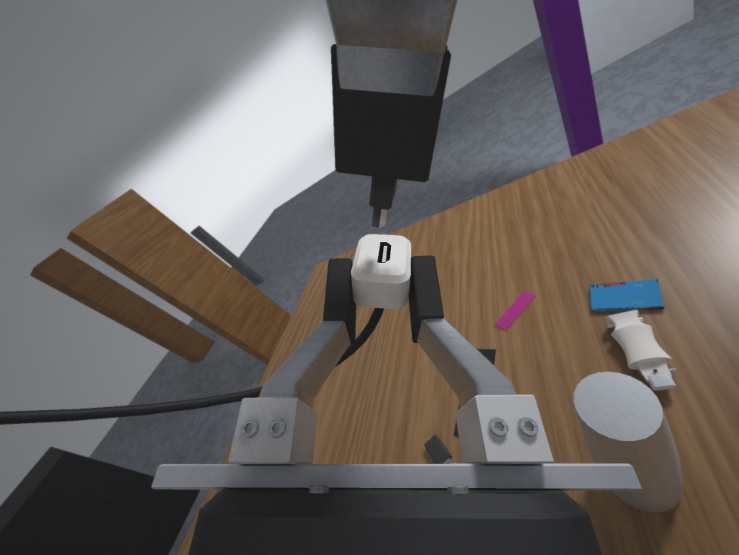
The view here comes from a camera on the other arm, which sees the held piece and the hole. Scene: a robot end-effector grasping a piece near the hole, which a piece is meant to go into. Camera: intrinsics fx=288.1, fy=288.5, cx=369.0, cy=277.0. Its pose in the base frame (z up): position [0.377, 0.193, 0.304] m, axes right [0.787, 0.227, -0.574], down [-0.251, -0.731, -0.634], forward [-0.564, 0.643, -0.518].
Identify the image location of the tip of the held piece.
(380, 219)

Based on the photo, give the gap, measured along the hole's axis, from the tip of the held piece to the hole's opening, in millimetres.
15

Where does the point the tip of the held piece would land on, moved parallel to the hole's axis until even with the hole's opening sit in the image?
(380, 251)

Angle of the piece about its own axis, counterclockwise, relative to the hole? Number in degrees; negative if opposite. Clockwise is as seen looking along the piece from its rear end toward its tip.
-3

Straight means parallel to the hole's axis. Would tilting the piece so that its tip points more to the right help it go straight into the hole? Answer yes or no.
yes

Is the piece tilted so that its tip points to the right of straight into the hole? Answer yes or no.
no

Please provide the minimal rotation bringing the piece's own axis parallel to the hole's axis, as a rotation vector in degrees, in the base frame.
[1, -6, 0]

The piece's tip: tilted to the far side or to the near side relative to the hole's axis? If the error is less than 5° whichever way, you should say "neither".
neither

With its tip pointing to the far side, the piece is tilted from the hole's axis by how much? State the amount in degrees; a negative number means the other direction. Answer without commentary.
+1

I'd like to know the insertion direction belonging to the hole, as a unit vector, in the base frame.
[-0.54, -0.12, -0.83]
